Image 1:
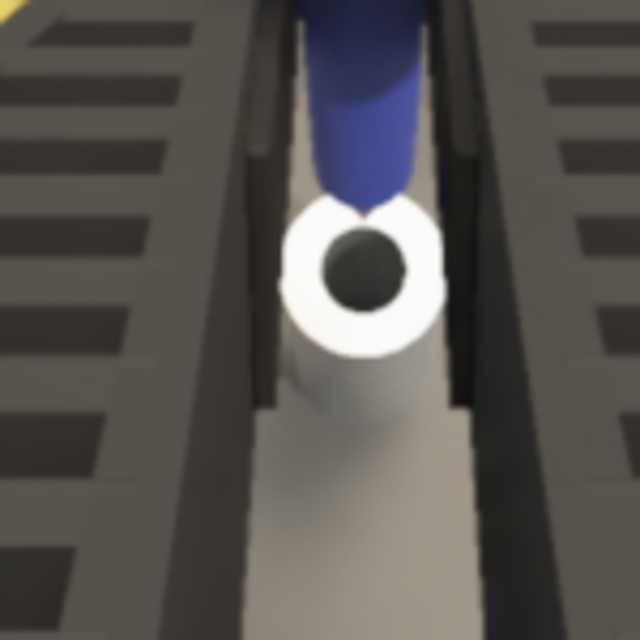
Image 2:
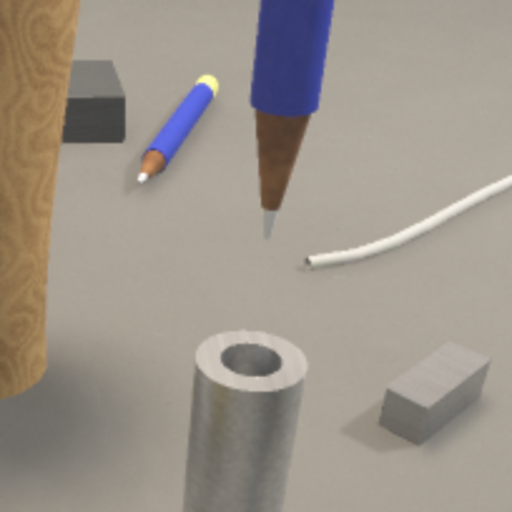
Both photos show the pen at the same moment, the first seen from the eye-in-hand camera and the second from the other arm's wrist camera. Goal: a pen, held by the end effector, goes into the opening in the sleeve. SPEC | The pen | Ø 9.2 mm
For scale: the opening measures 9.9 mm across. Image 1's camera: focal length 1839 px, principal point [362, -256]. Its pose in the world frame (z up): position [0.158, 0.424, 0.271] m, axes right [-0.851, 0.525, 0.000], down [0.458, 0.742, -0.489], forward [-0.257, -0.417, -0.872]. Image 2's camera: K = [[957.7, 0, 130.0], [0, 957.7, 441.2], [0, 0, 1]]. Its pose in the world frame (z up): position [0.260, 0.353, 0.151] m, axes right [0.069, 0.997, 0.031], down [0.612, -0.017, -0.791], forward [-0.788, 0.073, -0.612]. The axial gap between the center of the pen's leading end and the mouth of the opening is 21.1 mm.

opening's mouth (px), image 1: [363, 269]
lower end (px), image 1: [363, 218]
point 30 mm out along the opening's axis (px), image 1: [363, 193]
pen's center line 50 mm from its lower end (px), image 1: [362, 42]
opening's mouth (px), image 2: [251, 359]
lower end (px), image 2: [266, 237]
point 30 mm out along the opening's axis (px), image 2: [274, 179]
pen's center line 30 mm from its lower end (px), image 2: [294, 20]
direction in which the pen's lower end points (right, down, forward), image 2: [-0.03, 0.79, 0.61]
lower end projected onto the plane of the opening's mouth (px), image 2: [251, 359]
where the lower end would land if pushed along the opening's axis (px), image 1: [363, 269]
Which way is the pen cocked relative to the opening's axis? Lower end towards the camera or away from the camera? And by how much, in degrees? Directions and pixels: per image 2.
0°
